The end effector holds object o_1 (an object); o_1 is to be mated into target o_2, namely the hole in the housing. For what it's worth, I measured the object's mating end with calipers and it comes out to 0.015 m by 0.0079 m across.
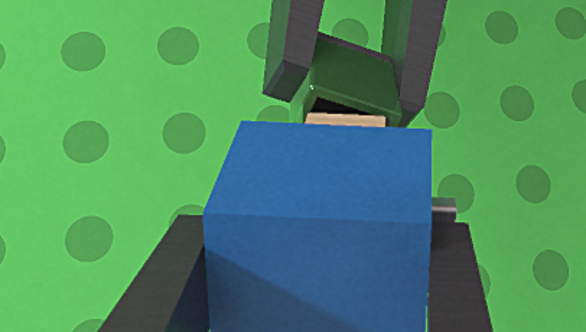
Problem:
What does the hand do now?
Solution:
Swing the object's back end 8 degrees to the right and 4 degrees further from the camera, pivoting on its tip. Turn it 22 degrees clockwise, as seen from its back end. Then push it straight in.

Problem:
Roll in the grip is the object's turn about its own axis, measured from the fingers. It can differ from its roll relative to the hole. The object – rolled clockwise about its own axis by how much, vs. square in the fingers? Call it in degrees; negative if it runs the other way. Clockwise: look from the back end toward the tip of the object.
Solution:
1
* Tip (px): [346, 131]
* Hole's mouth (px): [346, 125]
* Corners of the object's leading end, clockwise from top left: [310, 112], [383, 116], [382, 149], [310, 146]
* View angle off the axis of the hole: 33 degrees
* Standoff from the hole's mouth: 2.2 mm
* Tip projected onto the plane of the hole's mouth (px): [346, 125]
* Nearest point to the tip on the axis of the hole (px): [346, 131]
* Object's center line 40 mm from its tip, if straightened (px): [358, 277]
